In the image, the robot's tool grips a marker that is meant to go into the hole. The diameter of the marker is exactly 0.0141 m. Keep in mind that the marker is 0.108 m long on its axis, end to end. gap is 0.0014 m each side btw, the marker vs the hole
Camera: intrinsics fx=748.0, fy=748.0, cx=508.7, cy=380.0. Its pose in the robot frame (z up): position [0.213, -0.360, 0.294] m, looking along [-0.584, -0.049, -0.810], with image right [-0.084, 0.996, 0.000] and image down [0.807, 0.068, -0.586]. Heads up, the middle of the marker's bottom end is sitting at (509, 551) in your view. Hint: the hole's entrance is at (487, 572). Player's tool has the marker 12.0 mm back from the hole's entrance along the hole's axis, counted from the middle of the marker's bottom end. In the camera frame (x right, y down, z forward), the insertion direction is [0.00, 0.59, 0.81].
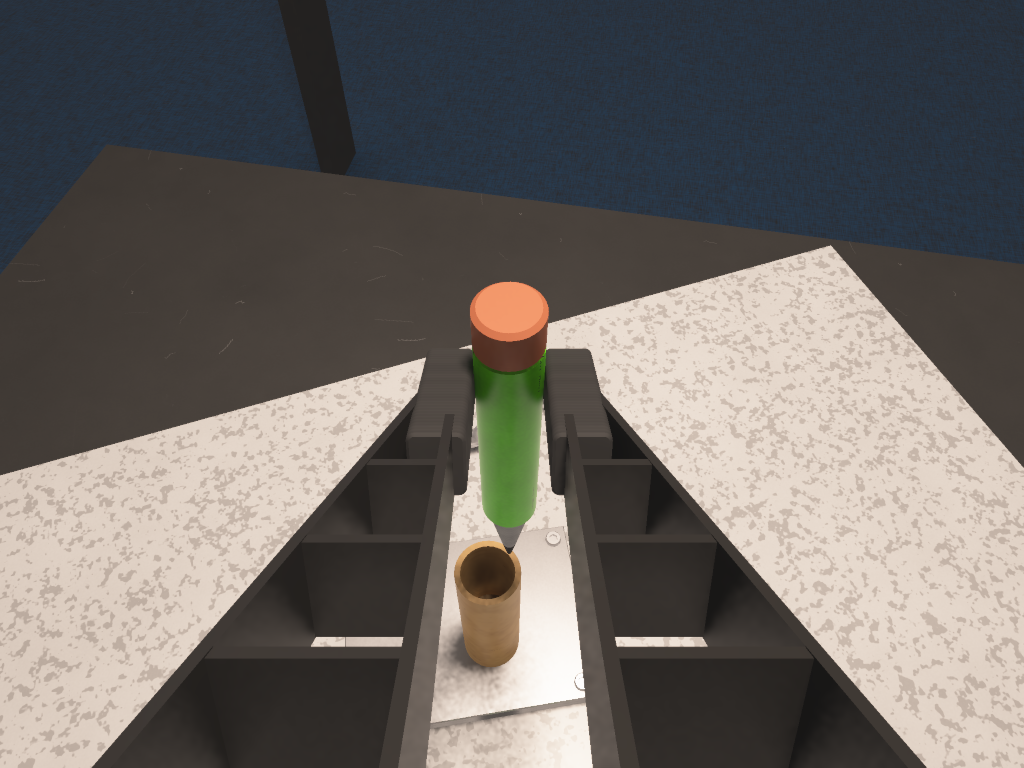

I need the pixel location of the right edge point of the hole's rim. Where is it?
(515, 571)
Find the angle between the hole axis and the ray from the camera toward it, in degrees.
22°
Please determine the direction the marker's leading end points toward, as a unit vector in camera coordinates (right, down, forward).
[0.00, 0.59, 0.81]
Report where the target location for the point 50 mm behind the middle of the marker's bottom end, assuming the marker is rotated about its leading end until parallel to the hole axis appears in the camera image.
(509, 468)
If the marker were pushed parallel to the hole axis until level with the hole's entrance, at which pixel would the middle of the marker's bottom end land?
(509, 567)
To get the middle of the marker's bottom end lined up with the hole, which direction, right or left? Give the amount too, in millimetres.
left, 7 mm
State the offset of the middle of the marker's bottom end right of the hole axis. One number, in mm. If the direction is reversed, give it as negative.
7
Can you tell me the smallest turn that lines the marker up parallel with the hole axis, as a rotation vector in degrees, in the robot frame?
[0, 0, 0]
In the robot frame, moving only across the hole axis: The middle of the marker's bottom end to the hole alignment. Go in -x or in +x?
+x
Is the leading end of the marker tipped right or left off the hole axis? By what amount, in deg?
0°
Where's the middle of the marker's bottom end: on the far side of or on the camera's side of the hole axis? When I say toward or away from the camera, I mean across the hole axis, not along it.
far side
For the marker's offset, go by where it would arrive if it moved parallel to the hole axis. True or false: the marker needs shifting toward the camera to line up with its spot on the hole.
True
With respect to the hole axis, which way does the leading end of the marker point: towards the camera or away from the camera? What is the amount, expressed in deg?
0°
